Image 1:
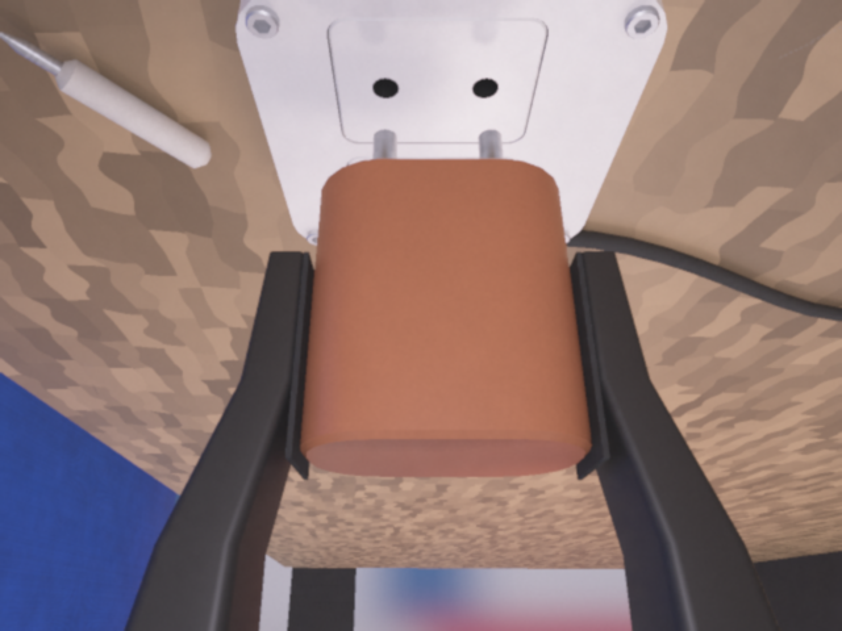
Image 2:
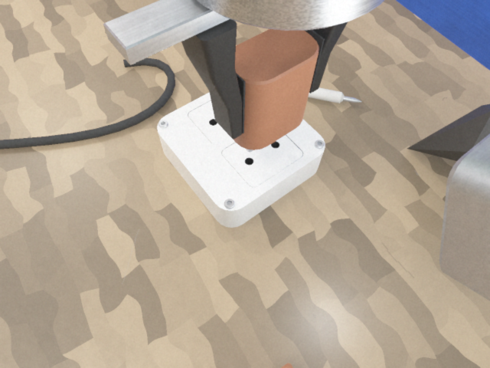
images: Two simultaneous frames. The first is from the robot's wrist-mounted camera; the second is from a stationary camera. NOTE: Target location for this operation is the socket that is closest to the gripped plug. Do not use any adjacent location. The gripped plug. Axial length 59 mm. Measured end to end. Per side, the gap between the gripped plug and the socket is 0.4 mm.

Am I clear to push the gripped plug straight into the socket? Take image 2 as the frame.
Yes. It's lined up and straight, so guide it straight in.
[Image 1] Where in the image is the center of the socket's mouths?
(435, 88)
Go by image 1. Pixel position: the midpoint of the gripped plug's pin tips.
(437, 135)
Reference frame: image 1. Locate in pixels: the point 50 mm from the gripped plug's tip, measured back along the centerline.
(443, 398)
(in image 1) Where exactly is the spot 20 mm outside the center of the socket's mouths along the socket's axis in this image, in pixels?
(437, 171)
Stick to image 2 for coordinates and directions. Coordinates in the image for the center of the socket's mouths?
(262, 152)
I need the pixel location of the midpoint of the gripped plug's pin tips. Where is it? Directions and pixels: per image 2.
(263, 140)
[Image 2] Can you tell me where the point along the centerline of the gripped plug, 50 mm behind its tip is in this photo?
(271, 68)
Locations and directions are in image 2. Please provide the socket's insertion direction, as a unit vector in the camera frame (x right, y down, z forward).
[-0.02, 0.51, 0.86]
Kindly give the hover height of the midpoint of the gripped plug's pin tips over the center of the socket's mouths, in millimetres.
11.8 mm
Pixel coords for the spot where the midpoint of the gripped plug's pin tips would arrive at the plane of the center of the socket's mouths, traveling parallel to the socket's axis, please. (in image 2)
(262, 153)
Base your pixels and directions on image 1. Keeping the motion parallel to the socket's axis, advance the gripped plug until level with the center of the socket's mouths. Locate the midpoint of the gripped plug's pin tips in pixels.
(436, 88)
